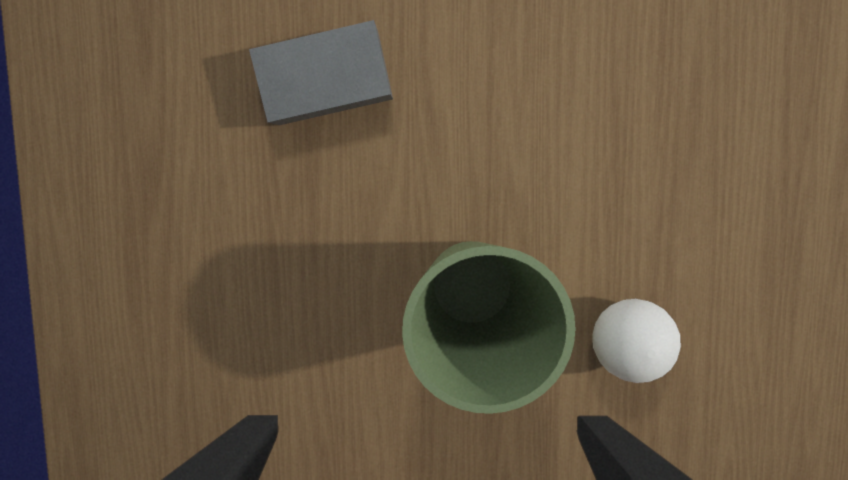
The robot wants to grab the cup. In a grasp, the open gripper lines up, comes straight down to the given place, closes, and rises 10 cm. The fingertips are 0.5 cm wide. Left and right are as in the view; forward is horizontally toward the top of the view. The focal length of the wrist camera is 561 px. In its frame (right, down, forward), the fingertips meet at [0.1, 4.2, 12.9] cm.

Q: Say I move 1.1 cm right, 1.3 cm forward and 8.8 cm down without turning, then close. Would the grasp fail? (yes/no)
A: yes

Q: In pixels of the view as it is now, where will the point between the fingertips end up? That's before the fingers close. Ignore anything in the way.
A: [457, 286]

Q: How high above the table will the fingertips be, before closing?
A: 9.6 cm

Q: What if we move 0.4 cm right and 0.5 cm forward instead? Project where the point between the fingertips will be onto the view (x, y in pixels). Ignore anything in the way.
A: [445, 402]

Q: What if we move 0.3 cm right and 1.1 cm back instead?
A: [438, 469]

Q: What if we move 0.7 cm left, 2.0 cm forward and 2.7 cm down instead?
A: [401, 308]
